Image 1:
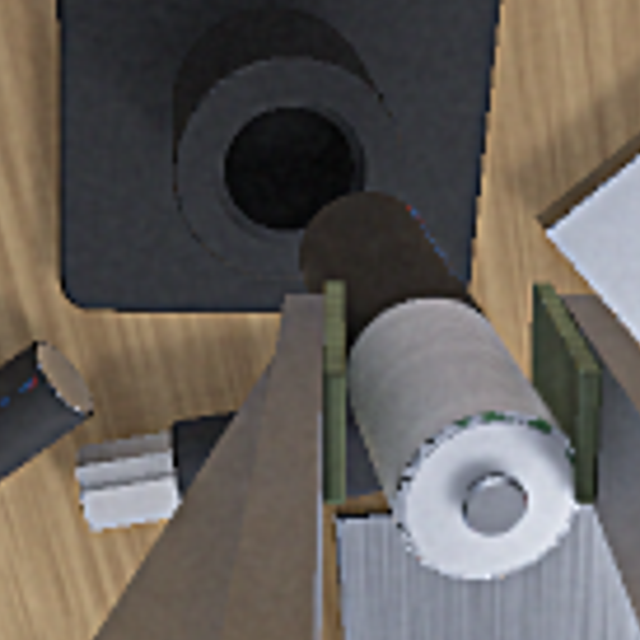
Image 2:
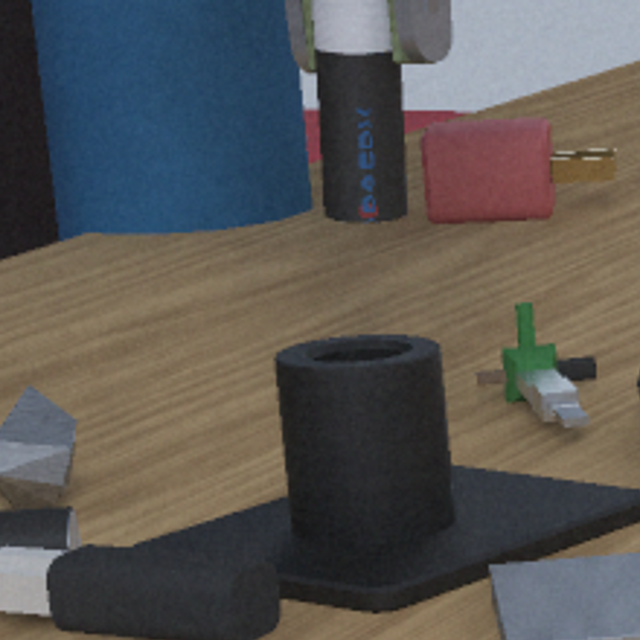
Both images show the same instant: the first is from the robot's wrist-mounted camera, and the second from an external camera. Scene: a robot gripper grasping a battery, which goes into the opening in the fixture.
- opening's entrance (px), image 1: (290, 173)
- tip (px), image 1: (363, 253)
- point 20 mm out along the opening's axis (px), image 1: (305, 229)
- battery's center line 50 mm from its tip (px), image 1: (491, 500)
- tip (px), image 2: (366, 215)
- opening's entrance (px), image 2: (357, 350)
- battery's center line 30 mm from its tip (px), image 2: (357, 40)
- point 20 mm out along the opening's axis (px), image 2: (346, 237)
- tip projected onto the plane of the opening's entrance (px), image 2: (379, 354)
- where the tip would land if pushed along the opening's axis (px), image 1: (337, 181)

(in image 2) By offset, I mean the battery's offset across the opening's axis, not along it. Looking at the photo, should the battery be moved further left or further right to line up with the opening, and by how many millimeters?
Further left, 4 mm

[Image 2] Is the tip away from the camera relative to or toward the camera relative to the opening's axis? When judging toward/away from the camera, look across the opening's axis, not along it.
toward

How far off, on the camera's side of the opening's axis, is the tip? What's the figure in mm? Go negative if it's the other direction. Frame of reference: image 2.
5

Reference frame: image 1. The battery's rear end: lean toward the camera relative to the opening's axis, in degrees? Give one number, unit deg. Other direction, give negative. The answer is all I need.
-1
